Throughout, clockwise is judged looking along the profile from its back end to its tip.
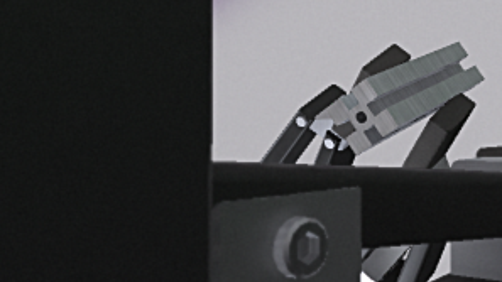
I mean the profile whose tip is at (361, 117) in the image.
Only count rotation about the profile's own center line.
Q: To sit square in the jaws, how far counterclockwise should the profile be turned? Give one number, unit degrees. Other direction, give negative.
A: -19

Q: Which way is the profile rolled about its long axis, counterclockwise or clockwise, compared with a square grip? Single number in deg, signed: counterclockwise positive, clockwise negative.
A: +19
